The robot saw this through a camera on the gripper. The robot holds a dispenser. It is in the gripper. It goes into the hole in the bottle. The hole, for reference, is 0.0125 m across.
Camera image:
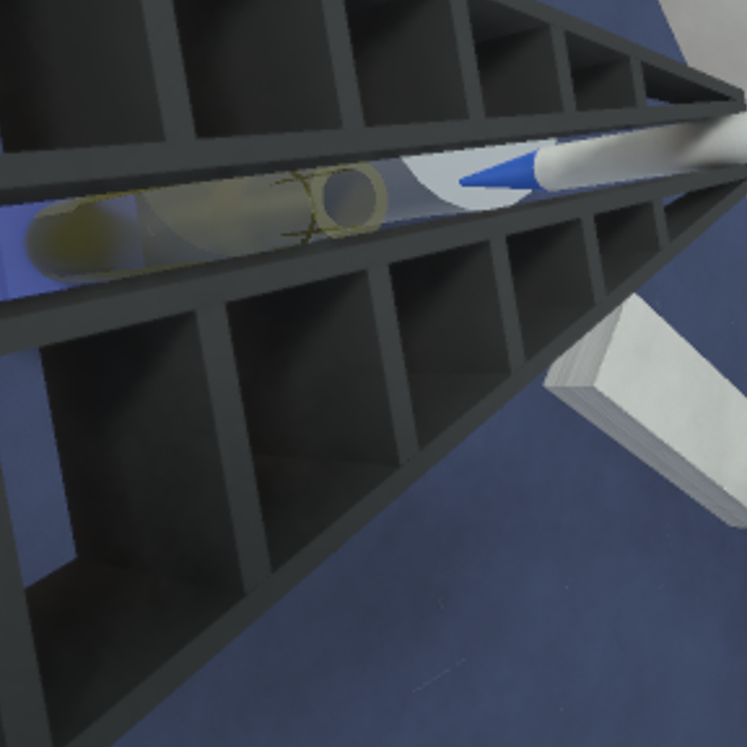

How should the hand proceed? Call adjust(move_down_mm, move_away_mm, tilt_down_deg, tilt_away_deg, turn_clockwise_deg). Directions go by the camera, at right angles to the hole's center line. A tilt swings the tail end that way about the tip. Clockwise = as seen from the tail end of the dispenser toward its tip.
adjust(-0.3, -1.1, 0, 0, 0)
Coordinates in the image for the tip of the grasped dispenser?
[462, 182]
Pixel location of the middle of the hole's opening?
[349, 198]
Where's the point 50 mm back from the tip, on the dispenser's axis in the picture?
[672, 149]
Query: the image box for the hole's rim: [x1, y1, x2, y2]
[322, 168, 376, 228]
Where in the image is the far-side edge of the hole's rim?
[375, 194]
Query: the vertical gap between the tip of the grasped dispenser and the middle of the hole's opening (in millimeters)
32.7 mm
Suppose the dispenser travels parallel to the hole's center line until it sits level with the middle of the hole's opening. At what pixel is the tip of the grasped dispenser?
[354, 198]
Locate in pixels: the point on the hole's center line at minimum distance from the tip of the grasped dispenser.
[457, 181]
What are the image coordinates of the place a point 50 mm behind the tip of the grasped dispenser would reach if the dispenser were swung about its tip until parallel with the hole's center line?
[672, 149]
